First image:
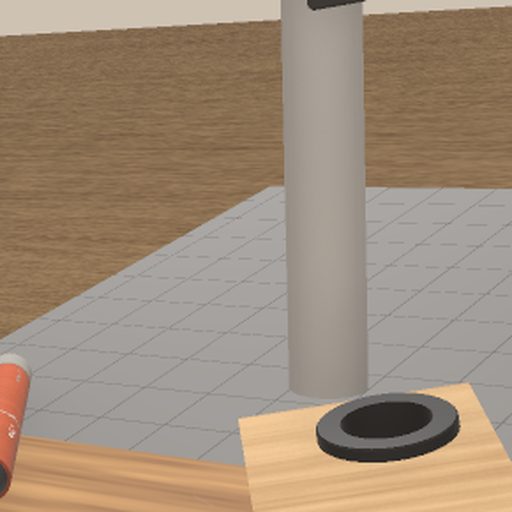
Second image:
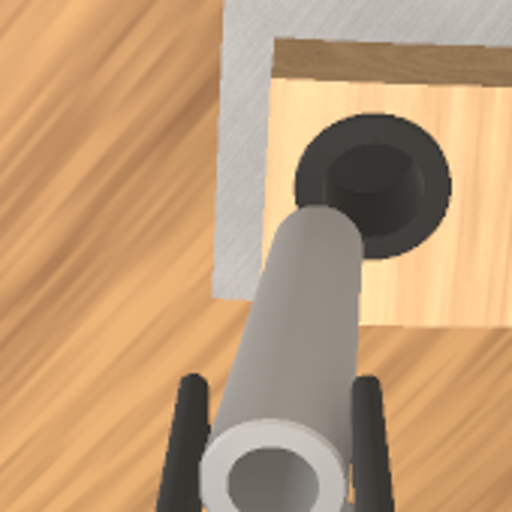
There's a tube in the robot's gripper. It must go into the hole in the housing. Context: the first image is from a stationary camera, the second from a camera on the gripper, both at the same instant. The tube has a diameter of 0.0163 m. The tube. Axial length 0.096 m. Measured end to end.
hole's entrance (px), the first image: (386, 419)
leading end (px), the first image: (328, 387)
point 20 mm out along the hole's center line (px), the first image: (371, 325)
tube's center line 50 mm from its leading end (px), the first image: (324, 147)
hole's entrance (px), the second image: (373, 191)
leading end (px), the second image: (317, 248)
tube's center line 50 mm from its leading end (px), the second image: (299, 343)
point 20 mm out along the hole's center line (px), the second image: (379, 234)
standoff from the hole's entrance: 5.0 mm
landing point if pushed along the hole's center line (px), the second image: (317, 237)
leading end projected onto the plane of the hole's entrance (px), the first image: (332, 409)

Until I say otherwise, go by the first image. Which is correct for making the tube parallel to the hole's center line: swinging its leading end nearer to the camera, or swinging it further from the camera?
further

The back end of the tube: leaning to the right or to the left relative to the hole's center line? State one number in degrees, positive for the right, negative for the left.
8

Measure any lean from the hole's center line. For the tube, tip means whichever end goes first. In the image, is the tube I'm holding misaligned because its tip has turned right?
No

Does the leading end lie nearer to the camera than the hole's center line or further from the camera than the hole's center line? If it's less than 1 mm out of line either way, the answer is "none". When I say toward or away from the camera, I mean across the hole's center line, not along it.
further

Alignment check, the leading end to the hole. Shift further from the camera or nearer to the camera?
nearer

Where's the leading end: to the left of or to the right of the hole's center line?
left

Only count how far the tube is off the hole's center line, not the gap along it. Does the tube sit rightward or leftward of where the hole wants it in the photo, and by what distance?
Leftward, 10.5 mm

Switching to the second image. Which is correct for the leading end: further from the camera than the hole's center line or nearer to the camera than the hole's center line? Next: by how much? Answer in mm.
further, 8.5 mm
